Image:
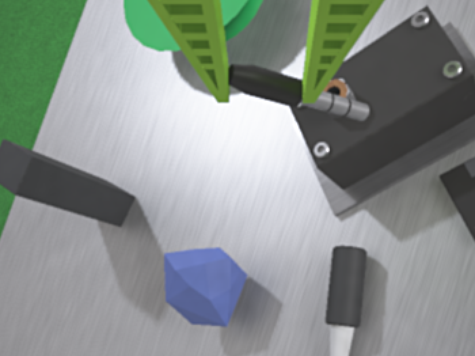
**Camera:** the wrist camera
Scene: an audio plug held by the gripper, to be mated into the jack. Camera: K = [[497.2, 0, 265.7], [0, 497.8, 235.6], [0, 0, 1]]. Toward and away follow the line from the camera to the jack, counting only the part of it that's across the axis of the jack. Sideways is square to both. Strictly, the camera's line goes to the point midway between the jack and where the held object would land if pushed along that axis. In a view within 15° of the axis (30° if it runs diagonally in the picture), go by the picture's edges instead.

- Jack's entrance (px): x=333, y=93
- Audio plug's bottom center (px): x=365, y=113
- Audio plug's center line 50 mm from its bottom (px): x=245, y=78
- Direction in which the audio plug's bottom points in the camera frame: [0.88, 0.11, 0.46]
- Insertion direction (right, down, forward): [0.47, 0.20, 0.86]
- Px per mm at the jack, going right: 2.6
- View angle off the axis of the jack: 34.7 deg
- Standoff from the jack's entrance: 5 mm
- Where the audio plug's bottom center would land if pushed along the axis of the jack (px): x=369, y=118
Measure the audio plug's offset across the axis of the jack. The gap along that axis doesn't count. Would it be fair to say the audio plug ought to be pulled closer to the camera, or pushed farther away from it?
pushed
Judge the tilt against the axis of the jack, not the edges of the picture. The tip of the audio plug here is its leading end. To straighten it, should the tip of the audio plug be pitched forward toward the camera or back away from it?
The tip should be pitched back away from the camera.
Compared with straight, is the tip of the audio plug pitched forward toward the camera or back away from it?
The tip is pitched forward toward the camera.
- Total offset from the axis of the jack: 21 mm
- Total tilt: 33.6 deg
